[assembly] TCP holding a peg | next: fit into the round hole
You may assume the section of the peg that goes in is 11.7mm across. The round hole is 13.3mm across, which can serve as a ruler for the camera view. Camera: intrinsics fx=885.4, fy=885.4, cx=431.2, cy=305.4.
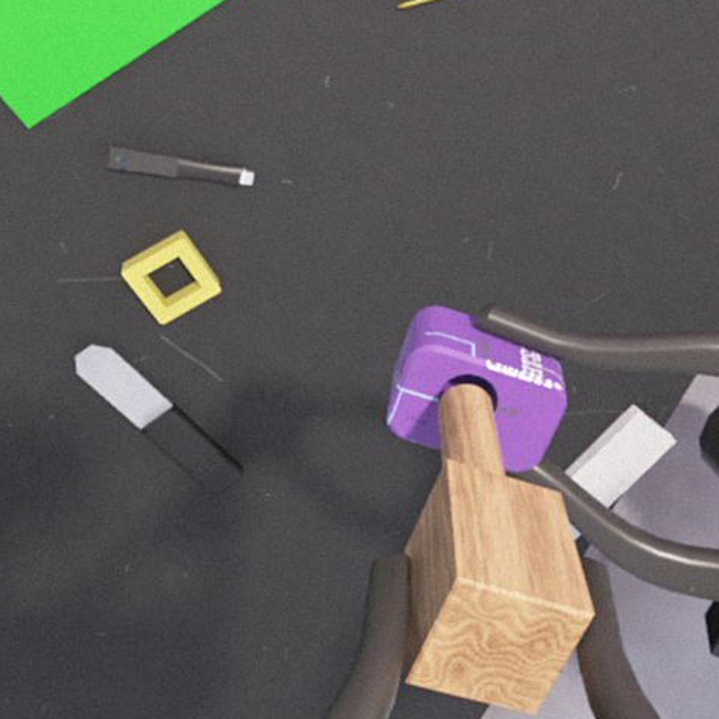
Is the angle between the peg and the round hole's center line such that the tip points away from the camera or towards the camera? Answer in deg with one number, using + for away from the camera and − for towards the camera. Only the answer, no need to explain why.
1
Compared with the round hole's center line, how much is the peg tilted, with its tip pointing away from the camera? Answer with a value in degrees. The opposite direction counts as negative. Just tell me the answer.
1
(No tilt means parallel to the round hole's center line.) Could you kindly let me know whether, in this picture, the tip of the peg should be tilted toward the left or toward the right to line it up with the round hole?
The tip should be tilted toward the right.
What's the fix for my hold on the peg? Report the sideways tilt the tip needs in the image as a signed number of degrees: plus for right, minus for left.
5°
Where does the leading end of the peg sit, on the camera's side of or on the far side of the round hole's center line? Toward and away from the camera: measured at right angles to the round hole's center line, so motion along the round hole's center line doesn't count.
camera's side
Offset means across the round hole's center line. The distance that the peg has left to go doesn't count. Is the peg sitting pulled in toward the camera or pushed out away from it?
Pulled in toward the camera, 0.7 mm.
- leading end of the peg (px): (464, 408)
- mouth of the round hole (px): (468, 400)
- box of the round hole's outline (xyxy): [438, 374, 498, 425]
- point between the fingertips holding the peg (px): (488, 566)
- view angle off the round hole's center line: 32°
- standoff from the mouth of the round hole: 4.3 mm
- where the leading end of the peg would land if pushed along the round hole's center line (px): (465, 397)
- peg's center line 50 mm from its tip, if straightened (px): (462, 570)
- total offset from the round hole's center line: 1.0 mm
